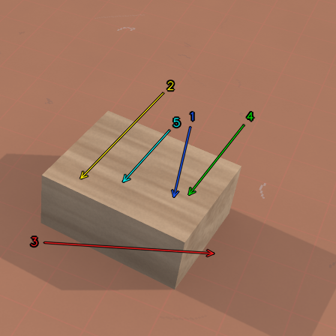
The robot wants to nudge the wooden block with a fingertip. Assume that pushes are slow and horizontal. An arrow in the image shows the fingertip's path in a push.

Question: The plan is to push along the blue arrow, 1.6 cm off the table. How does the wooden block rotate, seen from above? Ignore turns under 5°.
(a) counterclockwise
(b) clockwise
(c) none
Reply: b
